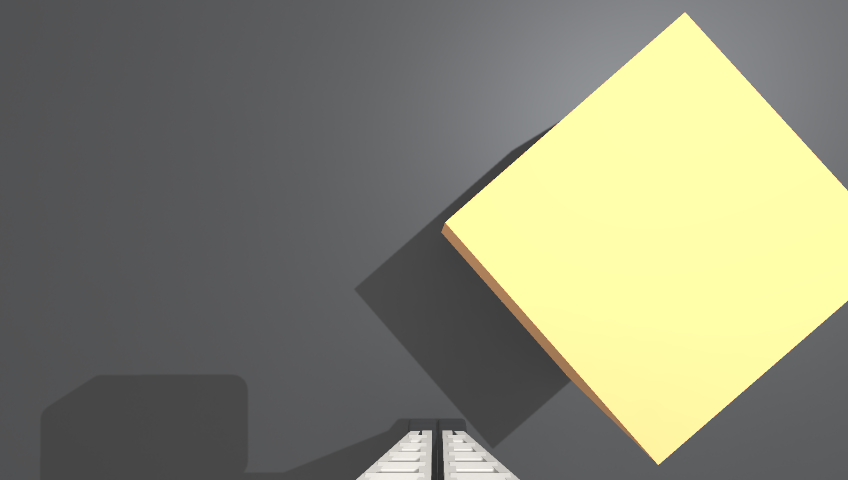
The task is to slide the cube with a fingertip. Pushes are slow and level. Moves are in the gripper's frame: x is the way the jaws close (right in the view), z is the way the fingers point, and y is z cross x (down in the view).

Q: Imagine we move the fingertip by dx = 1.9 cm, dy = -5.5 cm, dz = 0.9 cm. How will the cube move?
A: It slides, and turns clockwise by about 15° (seen from above).

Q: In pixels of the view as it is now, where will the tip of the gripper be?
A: (500, 241)
